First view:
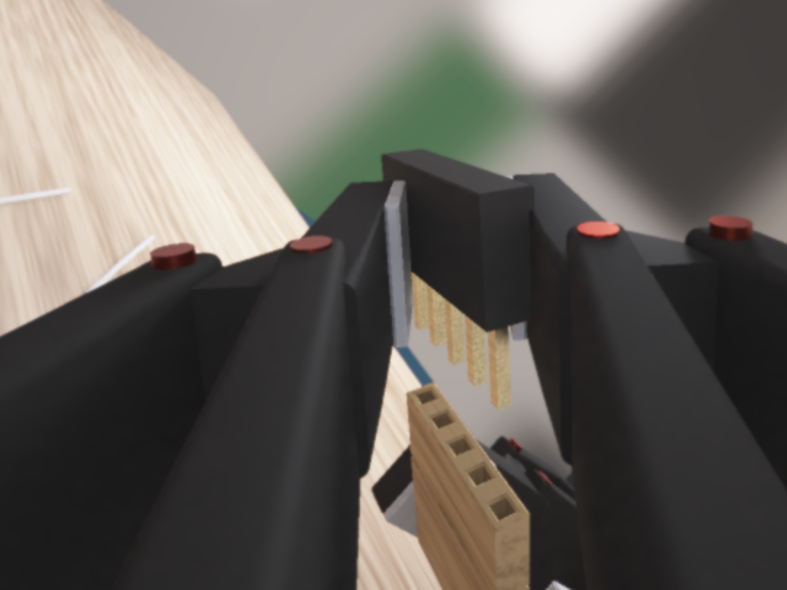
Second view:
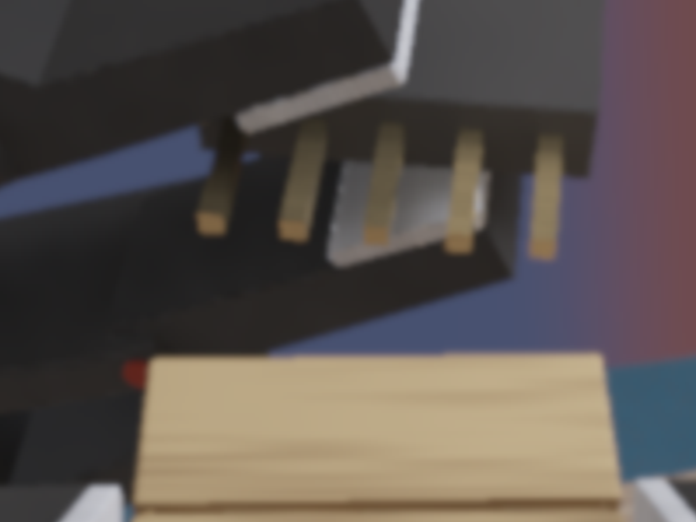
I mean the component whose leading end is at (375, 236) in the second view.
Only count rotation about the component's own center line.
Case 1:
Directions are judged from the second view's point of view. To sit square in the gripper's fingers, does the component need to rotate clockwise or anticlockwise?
Anticlockwise
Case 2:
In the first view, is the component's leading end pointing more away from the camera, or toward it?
Away
